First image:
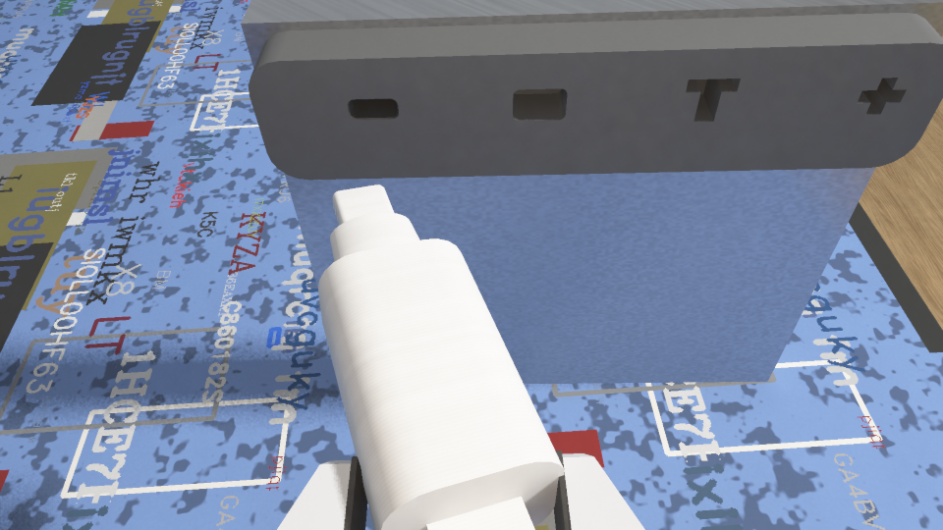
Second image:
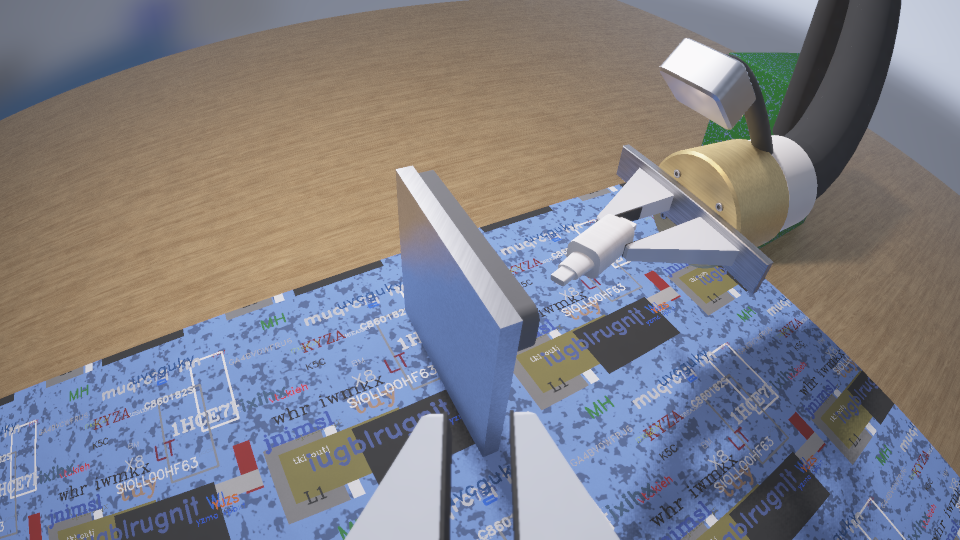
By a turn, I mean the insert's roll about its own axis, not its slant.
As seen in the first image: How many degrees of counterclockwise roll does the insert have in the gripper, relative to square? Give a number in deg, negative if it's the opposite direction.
-6
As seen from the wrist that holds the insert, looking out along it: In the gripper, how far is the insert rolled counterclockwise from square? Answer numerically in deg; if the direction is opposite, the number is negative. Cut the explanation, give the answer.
-6
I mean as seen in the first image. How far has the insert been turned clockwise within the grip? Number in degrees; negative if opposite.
6
